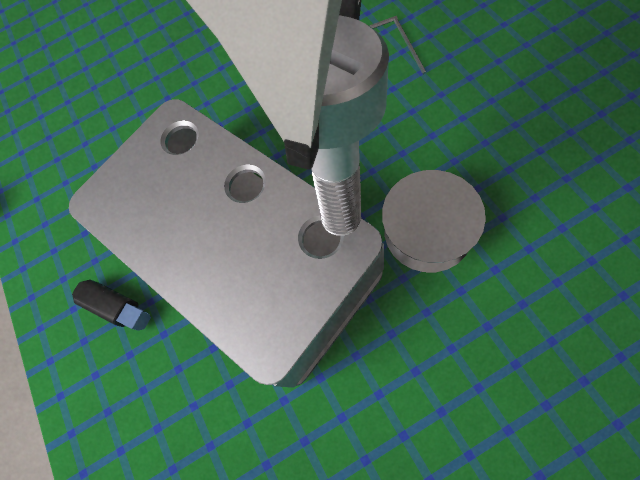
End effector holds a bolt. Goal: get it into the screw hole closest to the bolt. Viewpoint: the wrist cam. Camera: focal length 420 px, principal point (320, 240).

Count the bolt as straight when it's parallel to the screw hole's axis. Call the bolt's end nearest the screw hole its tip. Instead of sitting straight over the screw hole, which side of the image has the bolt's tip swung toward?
Left
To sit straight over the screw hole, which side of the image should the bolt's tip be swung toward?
Right
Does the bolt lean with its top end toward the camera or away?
away
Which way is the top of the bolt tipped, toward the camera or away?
away
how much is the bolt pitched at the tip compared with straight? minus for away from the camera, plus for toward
+7°
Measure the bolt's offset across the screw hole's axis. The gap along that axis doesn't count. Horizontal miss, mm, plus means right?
12.5 mm
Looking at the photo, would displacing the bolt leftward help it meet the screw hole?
Yes
